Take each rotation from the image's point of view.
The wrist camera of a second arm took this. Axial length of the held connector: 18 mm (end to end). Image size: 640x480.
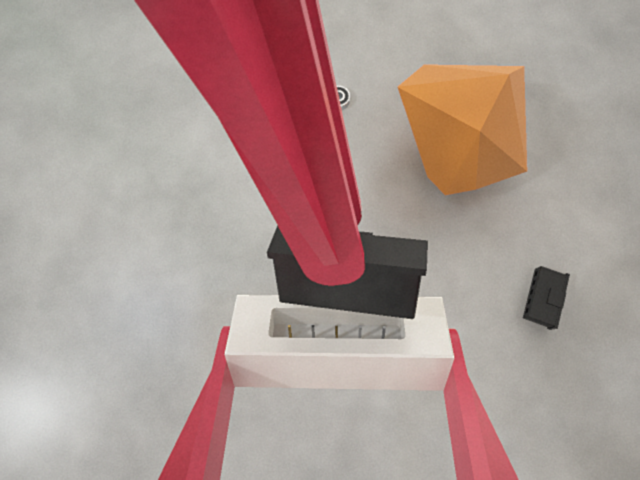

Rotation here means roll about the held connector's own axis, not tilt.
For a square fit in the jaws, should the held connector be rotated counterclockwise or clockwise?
Counterclockwise

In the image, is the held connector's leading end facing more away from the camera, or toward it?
Away

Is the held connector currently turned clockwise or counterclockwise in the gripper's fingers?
Clockwise
